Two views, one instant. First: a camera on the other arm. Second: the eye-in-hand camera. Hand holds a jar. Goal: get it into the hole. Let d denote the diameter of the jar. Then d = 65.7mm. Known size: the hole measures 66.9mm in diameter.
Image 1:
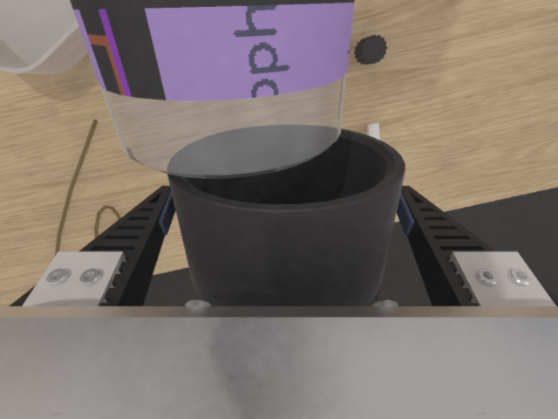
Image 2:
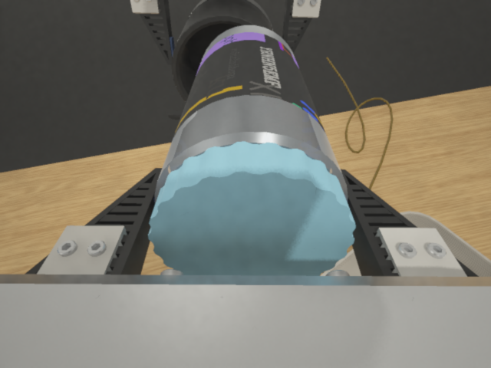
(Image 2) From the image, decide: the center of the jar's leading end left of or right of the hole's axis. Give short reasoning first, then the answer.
Leading end at [248, 79], hole at [226, 77]
Gap along the axis ≈ 8.7 mm
Pushed straight in, it lands at [248, 73]
Its miss has a component of 22.0 px right
Scale that way ≈ 1.41 px/mm
Offset = 22.0 / 1.41 = 15.6 mm
=> Right
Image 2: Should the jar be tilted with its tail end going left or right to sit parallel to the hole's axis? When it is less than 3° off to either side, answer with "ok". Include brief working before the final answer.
Leading end at [248, 79]
50 mm back along its center line: [249, 115]
If it were straight, that would be at [249, 122]
The difference has a component of 0.5 px left
At about 1.82 px/mm, that's 0.5 / 1.82 = 0.3 mm
Its tail end leans asin(0.3 / 50) = 0° that way
=> ok
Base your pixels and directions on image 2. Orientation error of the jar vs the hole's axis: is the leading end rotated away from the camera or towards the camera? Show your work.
If it were straight, the jar would be seen about 26° from end-on
It's seen about 21° from end-on
Its tail end leans 26 - 21 = 5° towards the camera, so its leading end points away from the camera
=> Away
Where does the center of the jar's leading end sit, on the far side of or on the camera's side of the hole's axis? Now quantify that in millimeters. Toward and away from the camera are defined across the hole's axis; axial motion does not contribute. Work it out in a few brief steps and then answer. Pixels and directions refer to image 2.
Image 2: leading end at [248, 79], hole at [226, 77]
Image 1: leading end at [235, 130], hole at [284, 153]
Let g be the gap along the axis, d the offset away from image 2's camera, and s the offset to the right in image 2
s ≈ 15.5 mm
In image 2 it looks -0.7 mm out along the axis: 0.44 g + 0.89 d - 0.08 s = -0.7
In image 1 it looks 7.2 mm out along the axis: 0.94 g + 0.34 d + 0.02 s = 7.2
Solving: g = 8.7 mm, d = -3.7 mm
=> Camera's side, 3.7 mm
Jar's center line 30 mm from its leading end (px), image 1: [222, 17]
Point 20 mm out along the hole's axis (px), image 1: [284, 90]
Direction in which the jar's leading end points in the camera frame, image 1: [0.02, 0.82, 0.58]
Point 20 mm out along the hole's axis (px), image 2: [224, 91]
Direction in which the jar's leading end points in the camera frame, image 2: [0.00, -0.69, 0.73]
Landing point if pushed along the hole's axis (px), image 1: [237, 156]
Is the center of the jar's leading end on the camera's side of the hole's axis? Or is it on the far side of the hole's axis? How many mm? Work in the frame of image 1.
Camera's side, 1.7 mm
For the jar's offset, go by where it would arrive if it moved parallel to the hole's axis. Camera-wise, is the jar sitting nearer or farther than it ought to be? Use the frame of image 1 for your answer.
nearer
